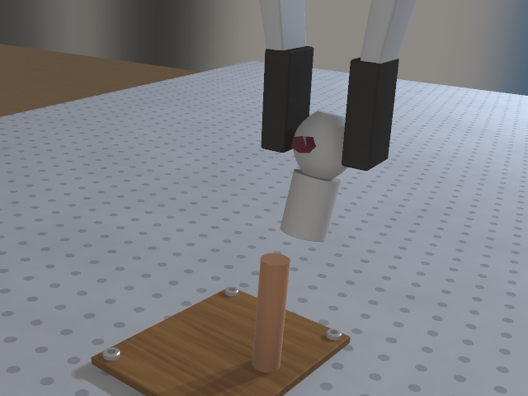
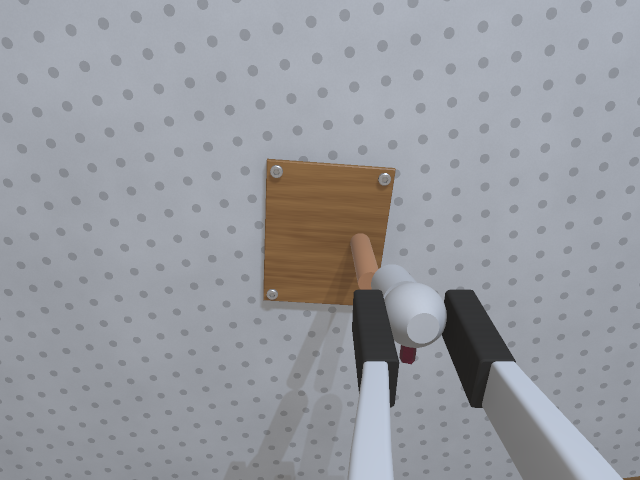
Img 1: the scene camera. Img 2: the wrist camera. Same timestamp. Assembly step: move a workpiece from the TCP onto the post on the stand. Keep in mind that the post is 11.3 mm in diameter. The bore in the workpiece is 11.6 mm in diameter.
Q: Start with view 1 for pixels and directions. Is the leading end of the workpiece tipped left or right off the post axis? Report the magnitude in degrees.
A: left, 8 degrees
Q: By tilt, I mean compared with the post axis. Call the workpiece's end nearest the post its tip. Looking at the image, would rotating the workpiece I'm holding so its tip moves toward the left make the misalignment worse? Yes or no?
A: Yes
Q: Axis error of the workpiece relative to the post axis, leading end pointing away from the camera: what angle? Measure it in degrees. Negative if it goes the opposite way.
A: -8
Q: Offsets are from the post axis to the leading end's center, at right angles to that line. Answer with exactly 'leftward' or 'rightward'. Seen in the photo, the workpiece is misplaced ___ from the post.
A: rightward
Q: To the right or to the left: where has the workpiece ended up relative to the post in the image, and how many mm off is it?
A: To the right, 9.4 mm
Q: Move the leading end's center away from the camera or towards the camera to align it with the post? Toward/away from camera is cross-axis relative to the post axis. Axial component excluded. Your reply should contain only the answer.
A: towards
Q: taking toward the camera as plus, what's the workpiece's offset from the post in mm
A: -1.5 mm
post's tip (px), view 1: [275, 259]
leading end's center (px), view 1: [302, 234]
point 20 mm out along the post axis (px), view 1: [279, 209]
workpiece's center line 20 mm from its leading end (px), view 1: [315, 182]
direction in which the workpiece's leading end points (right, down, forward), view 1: [-0.22, 0.96, 0.19]
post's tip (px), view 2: [370, 282]
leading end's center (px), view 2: [390, 283]
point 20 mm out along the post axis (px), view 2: [375, 306]
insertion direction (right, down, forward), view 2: [-0.01, -0.41, 0.91]
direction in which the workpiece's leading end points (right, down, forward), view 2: [-0.07, -0.23, 0.97]
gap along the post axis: 10.7 mm
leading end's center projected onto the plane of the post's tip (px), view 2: [386, 271]
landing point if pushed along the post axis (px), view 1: [300, 260]
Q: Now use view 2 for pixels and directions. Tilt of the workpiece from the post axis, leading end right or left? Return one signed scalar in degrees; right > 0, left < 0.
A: -6
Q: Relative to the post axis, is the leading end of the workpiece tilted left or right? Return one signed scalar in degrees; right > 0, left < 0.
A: -6
